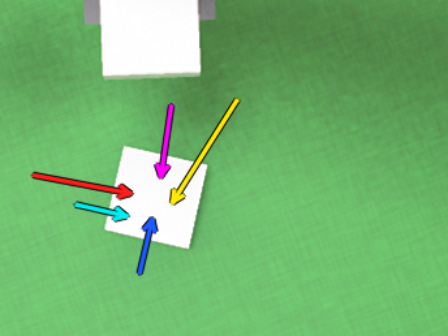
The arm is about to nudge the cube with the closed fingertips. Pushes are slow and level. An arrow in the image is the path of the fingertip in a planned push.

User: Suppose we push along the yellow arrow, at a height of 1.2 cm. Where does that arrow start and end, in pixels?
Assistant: From (236, 100) to (172, 201)

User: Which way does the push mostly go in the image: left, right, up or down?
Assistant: down

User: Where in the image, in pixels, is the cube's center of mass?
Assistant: (156, 200)

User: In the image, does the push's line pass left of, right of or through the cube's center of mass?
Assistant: Right of it

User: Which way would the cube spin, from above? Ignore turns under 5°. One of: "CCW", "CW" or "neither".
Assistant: CW
